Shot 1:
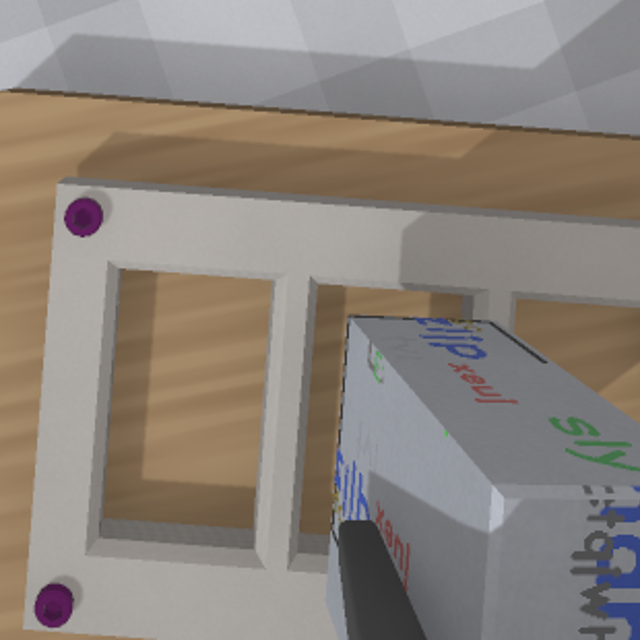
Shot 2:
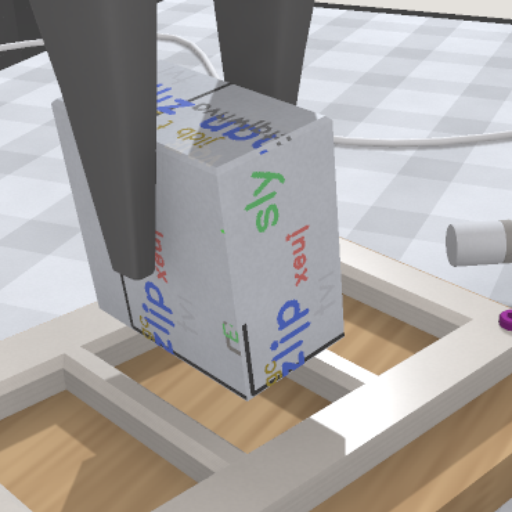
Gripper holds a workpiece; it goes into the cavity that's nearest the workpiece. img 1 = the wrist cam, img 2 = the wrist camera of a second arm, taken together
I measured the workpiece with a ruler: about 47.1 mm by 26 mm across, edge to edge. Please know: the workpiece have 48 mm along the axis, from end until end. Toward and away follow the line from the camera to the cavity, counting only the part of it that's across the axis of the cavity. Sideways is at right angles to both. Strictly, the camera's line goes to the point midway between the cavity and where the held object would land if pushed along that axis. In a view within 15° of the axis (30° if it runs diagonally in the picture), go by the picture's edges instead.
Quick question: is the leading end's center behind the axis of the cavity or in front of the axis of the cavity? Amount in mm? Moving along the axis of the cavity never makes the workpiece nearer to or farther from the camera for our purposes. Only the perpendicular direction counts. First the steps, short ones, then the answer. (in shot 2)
Shot 2: leading end at (218, 325), cavity at (218, 364)
Shot 1: leading end at (409, 456), cavity at (388, 430)
Let g be the gap along the axis, d the offset away from shot 2's camera, and s the offset to the right in shot 2
s ≈ 0.4 mm
In shot 2 it looks 8.1 mm out along the axis: 0.84 g + 0.54 d = 8.1
In shot 1 it looks 1.3 mm across the axis (right is positive): -0.93 d - 0.36 s = 1.3
Solving: g = 10.6 mm, d = -1.6 mm
Answer: in front, 1.6 mm
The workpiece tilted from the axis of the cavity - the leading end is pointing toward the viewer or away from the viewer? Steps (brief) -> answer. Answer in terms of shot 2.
Leading end at (218, 325)
30 mm back along its center line: (198, 195)
If it were straight, that would be at (210, 189)
The difference has a component of 5.1 px toward the viewer
At about 2.06 px/mm, that's 5.1 / 2.06 = 2.5 mm
Its rear end leans asin(2.5 / 30) = 5° that way, so its leading end points away from the viewer
Answer: away
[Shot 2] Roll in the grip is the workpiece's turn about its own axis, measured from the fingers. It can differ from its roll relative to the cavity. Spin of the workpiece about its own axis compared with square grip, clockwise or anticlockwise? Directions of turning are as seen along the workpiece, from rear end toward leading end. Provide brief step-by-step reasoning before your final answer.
Across its leading end, its midline runs from (171, 352) to (261, 299)
Square in the fingers, that would run from (175, 355) to (257, 297)
So it's rolled about 6° clockwise
Answer: clockwise
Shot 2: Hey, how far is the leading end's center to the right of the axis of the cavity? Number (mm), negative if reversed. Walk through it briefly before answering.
Leading end at (218, 325), cavity at (218, 364)
Gap along the axis ≈ 10.6 mm
Pushed straight in, it lands at (220, 368)
Its miss has a component of 1.7 px to the right
Scale that way ≈ 4.73 px/mm
Offset = 1.7 / 4.73 = 0.4 mm
Answer: +0.4
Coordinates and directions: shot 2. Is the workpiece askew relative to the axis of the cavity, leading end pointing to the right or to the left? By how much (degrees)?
right, 4°
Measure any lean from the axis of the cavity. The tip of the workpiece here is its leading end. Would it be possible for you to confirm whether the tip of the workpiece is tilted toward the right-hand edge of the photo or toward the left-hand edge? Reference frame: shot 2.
It is tilted toward the right-hand edge.
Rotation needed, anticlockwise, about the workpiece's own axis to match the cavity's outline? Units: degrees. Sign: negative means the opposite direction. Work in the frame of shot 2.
0
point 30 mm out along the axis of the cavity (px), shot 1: (444, 546)
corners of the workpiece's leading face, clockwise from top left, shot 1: (350, 317), (488, 323), (468, 592), (329, 592)
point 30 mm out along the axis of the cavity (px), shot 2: (211, 236)
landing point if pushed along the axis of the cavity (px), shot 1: (393, 422)
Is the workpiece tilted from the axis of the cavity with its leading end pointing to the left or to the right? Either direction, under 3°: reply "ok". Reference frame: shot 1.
left
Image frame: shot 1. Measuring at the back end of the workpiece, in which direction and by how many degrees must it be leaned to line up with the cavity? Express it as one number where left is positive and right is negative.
+6°
